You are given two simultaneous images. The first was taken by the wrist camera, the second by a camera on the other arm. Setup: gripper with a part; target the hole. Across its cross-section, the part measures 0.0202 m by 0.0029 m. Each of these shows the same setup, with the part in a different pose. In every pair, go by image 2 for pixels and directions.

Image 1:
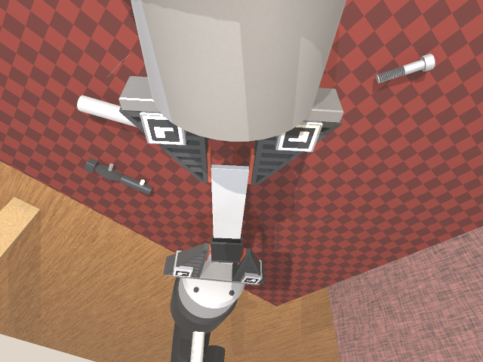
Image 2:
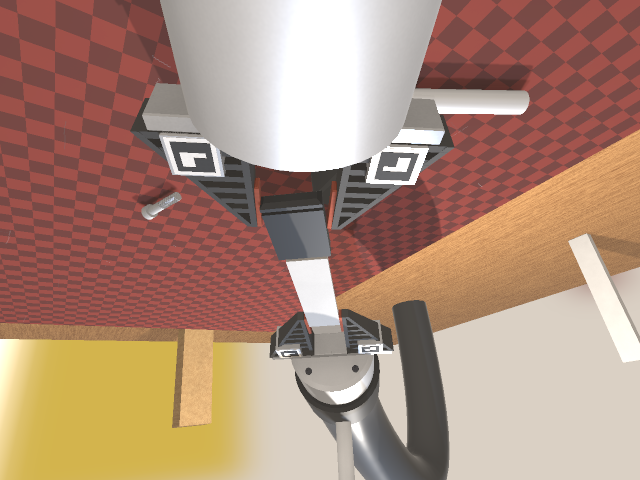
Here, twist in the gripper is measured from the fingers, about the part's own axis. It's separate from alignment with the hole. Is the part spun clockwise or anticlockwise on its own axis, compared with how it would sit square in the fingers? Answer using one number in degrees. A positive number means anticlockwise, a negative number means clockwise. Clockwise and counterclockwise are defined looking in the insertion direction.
0.0
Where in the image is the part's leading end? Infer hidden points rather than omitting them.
(306, 257)

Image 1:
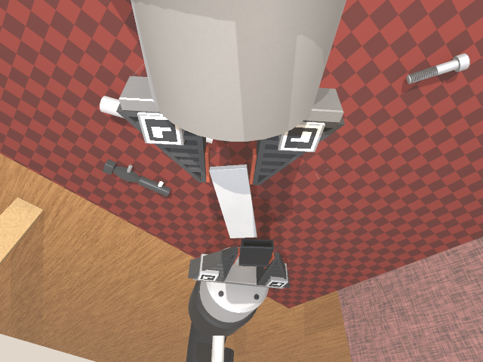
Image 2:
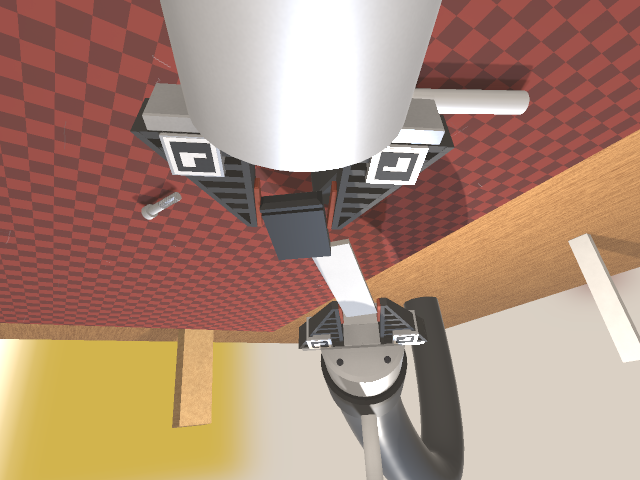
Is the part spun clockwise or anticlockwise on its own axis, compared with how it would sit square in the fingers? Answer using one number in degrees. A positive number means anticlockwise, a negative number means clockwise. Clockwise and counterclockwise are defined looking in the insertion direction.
0.0
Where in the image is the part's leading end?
(328, 244)

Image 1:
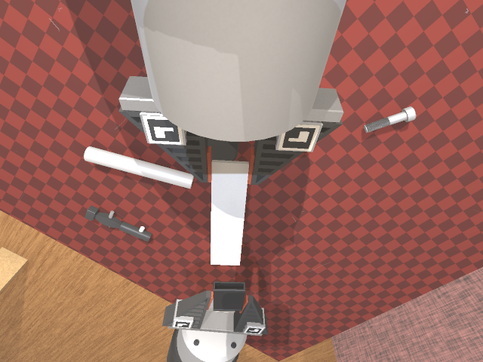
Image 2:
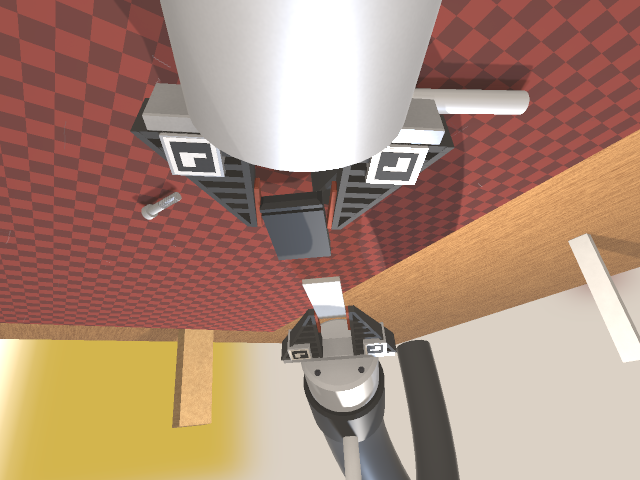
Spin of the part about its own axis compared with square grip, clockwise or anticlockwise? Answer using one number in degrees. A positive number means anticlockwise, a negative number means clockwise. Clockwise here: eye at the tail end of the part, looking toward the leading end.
0.0
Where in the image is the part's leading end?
(320, 280)

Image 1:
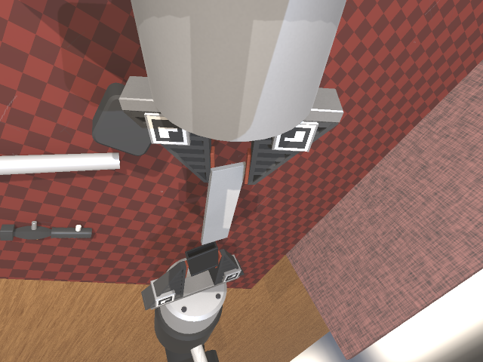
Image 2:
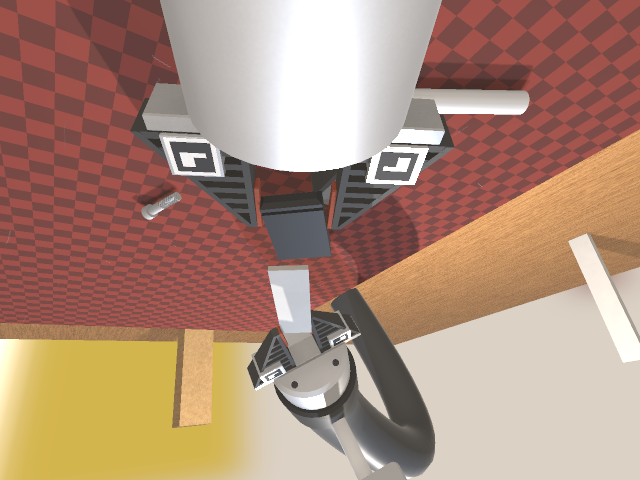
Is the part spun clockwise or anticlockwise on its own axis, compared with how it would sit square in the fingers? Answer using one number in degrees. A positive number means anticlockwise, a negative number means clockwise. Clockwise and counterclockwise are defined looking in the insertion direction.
24.4
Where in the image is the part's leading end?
(288, 267)
